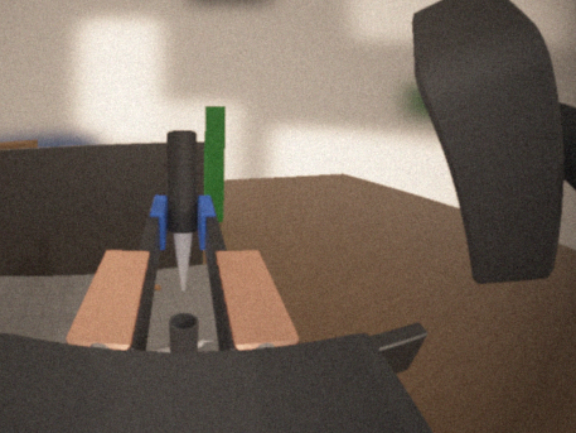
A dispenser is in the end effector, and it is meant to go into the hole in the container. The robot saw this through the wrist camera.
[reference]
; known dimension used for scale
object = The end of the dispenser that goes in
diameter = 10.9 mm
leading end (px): (183, 290)
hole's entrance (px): (183, 321)
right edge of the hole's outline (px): (196, 321)
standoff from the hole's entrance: 39 mm
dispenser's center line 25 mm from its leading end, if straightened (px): (183, 252)
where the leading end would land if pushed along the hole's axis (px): (183, 338)

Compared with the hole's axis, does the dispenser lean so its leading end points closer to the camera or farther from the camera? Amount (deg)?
11° closer

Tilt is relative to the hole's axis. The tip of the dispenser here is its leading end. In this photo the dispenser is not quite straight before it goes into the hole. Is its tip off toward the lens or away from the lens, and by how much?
Toward the lens, 11°

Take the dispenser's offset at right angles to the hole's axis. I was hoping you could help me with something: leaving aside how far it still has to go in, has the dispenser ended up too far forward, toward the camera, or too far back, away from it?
forward

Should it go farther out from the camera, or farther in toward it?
Farther out from the camera, 18 mm.
